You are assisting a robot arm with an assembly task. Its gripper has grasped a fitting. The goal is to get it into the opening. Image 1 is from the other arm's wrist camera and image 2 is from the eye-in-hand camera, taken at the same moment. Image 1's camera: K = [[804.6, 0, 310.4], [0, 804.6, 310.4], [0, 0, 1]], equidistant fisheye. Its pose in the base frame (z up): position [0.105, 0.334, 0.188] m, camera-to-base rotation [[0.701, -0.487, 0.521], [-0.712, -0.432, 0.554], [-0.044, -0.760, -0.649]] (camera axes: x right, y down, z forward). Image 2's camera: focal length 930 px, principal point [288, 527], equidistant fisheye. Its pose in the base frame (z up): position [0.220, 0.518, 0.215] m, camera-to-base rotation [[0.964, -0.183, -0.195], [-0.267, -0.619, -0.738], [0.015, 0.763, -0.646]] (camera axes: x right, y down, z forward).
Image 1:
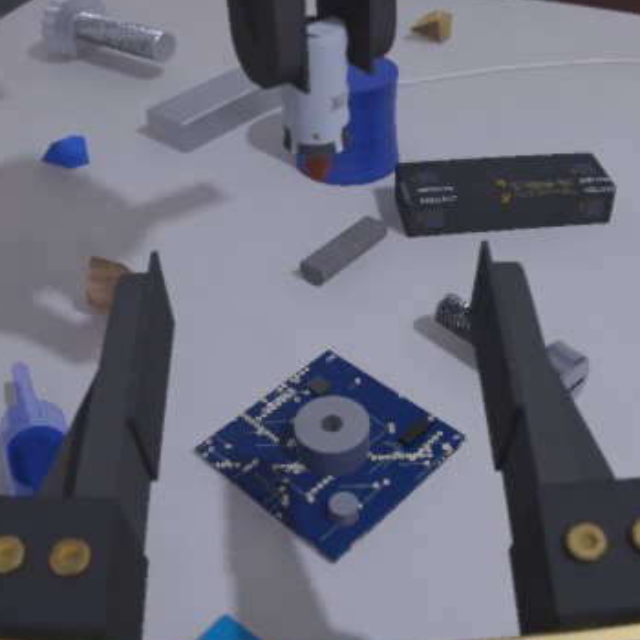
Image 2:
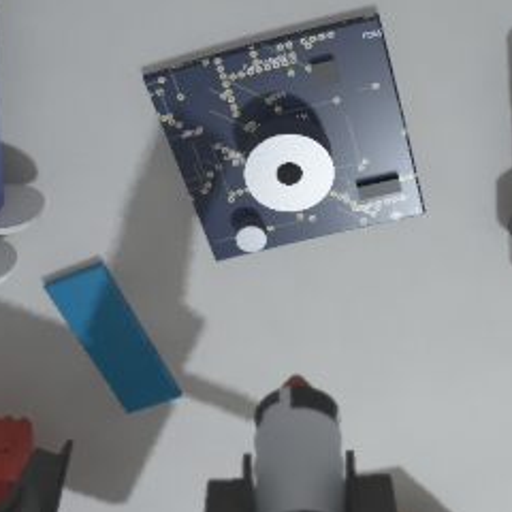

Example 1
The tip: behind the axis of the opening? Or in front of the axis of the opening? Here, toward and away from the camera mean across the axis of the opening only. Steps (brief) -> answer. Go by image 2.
Image 2: tip at [296, 380], opening at [289, 173]
Image 1: tip at [318, 178], opening at [331, 423]
Let g be the gap along the axis, d the offset away from image 2's camera, and s the offset to the right in image 2
s ≈ 0.0 mm
In image 2 it looks 31.1 mm out along the axis: 0.47 g + 0.88 d = 31.1
In image 1 it looks 46.5 mm out along the axis: 0.66 g - 0.64 d + 0.39 s = 46.5
Solving: g = 69.0 mm, d = -1.5 mm
Answer: In front
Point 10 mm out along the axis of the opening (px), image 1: [330, 395]
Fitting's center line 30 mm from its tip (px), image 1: [311, 31]
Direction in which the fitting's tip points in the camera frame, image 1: [0.04, 0.76, 0.65]
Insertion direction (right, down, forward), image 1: [0.04, 0.76, 0.65]
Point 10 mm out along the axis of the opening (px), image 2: [290, 196]
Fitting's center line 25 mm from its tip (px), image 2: [300, 504]
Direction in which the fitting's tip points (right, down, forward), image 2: [-0.01, -0.76, 0.65]
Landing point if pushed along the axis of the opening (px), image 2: [289, 168]
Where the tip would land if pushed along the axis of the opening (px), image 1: [329, 420]
